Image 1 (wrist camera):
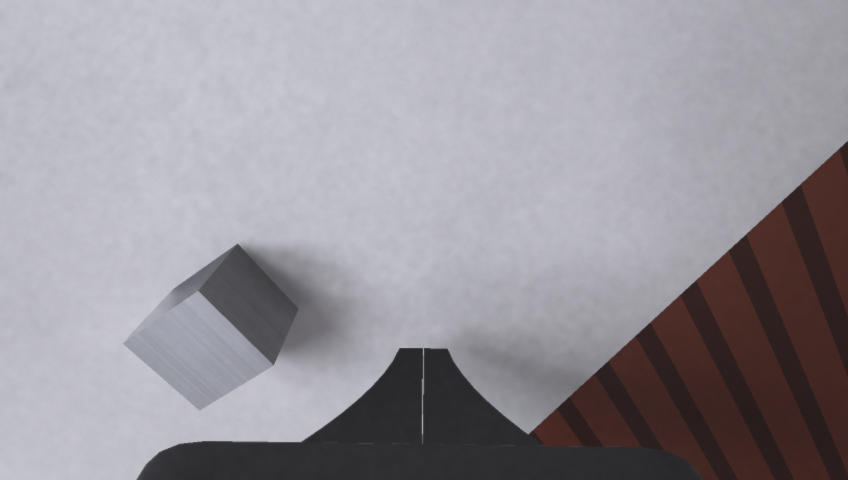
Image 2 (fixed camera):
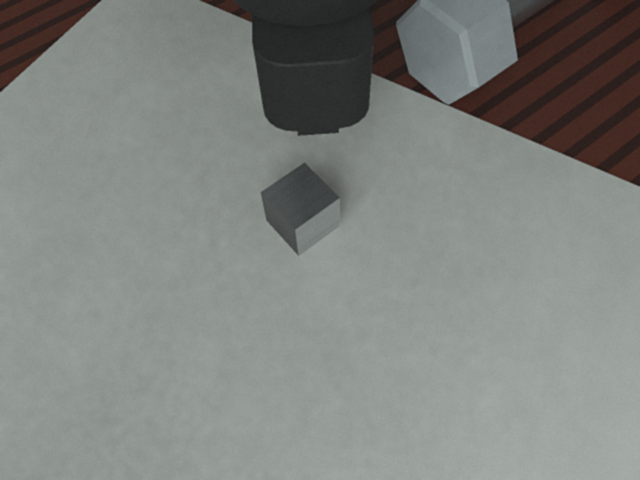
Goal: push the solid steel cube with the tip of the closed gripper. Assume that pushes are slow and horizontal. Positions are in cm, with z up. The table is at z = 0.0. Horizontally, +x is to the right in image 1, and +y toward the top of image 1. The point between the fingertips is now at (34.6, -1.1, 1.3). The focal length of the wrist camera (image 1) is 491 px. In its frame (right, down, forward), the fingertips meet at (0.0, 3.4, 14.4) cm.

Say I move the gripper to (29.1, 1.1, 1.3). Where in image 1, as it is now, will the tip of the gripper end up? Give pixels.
(224, 290)

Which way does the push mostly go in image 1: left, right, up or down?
left

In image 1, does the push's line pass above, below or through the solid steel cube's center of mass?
Above it

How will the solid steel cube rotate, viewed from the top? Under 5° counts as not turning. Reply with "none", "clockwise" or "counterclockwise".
counterclockwise
